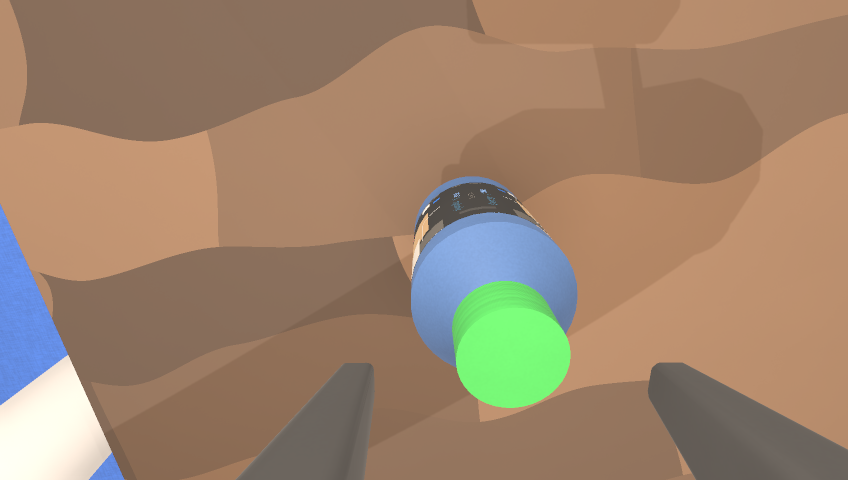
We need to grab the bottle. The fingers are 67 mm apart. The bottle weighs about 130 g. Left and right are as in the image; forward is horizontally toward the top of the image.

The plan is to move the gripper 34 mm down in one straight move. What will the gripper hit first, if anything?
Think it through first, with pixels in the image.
Path of the gripper's tip: (512, 380) to (492, 315)
Height above the table: 111 mm to 77 mm
Nothing is in the way.
Answer: Nothing

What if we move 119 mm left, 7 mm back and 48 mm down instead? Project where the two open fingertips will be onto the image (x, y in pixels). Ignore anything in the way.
(40, 317) and (236, 317)

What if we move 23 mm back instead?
(377, 456) and (636, 456)

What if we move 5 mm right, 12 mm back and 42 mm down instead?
(403, 336) and (602, 336)

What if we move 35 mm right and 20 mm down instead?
(506, 339) and (741, 338)

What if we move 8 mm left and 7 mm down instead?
(344, 365) and (605, 365)
